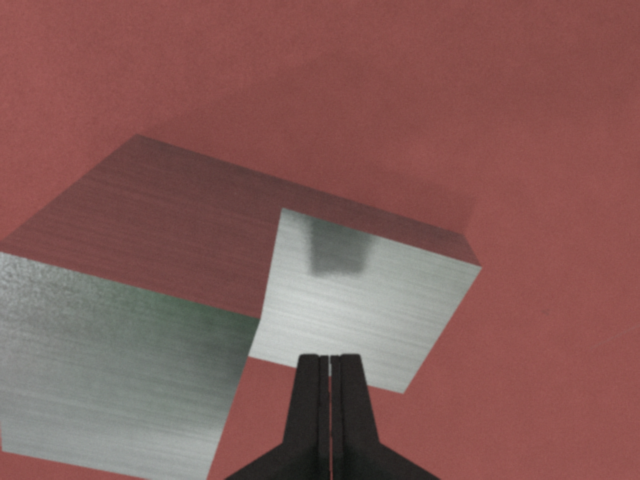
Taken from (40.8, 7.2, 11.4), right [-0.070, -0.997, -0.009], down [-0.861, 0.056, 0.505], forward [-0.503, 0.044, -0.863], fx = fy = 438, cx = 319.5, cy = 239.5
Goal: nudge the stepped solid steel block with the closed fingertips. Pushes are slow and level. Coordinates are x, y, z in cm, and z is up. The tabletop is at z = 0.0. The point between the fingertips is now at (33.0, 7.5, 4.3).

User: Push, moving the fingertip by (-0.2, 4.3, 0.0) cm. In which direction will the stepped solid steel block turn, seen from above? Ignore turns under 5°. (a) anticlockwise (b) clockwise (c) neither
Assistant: b

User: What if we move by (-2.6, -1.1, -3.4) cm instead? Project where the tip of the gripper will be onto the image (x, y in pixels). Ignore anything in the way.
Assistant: (367, 351)

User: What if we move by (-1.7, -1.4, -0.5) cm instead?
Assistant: (389, 407)
